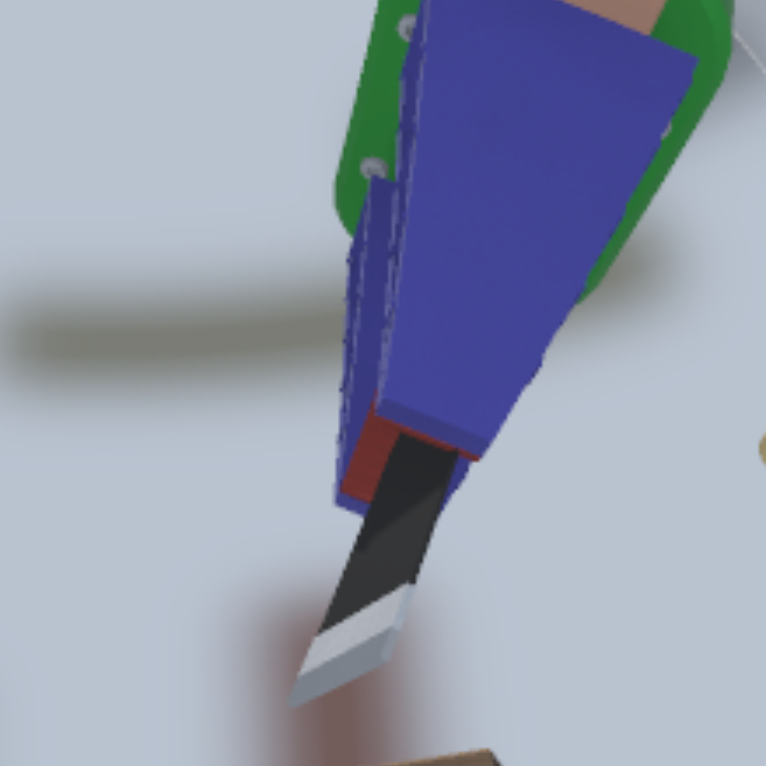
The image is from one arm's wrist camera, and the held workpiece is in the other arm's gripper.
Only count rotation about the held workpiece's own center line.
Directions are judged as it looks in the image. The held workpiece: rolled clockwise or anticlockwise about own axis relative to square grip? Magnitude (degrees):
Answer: Clockwise, 17°
